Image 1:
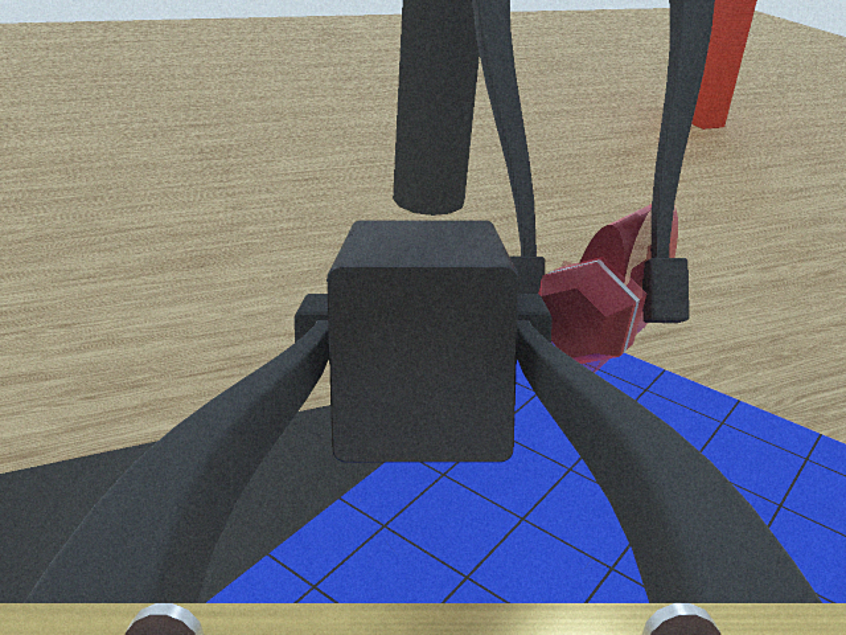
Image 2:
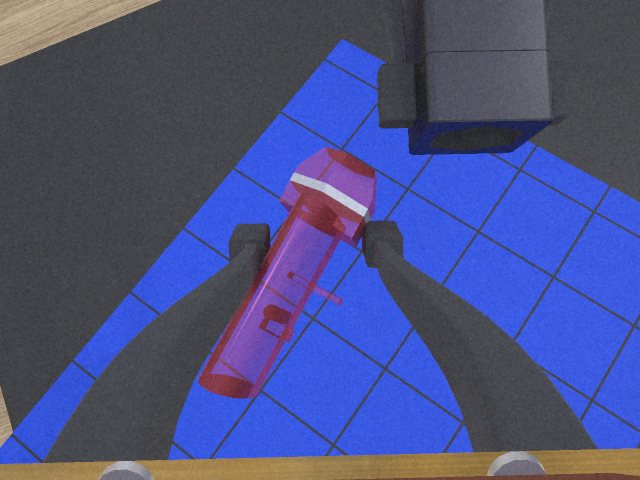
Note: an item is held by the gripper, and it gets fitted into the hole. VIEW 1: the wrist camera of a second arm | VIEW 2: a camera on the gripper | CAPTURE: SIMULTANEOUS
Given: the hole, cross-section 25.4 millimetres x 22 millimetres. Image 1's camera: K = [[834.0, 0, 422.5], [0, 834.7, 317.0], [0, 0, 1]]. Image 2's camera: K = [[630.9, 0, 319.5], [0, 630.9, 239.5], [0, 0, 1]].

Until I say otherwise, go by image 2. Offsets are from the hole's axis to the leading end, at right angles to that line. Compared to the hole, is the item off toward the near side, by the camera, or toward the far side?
Toward the far side, 1.7 mm.
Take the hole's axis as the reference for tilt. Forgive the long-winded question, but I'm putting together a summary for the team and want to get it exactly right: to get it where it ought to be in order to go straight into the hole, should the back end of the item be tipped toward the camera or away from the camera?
Away
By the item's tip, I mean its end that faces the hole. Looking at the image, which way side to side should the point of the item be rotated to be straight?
Left
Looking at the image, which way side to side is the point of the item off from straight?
Right
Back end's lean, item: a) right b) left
b
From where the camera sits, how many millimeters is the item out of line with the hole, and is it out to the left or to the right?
32.6 mm, to the left
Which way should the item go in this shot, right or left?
It should go right.
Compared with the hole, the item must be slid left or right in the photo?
Right
